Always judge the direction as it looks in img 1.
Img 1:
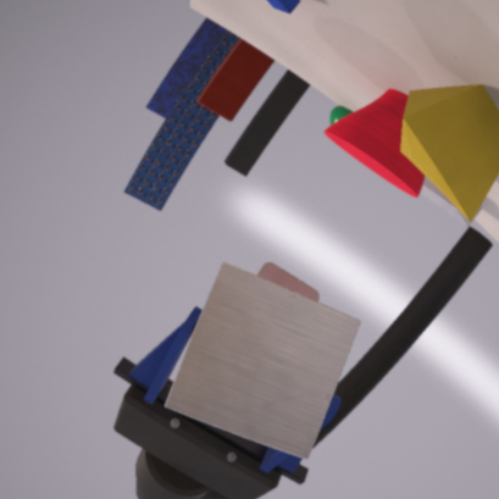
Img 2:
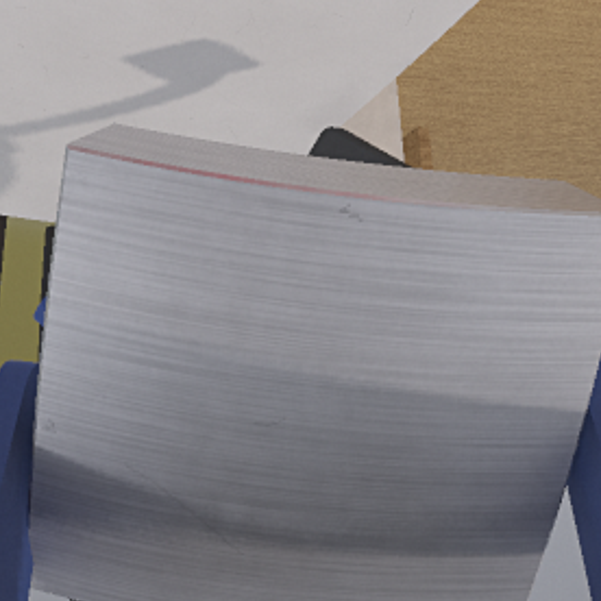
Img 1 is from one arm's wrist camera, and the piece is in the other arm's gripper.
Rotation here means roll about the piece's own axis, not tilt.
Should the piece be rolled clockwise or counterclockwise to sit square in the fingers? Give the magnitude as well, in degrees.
10° clockwise
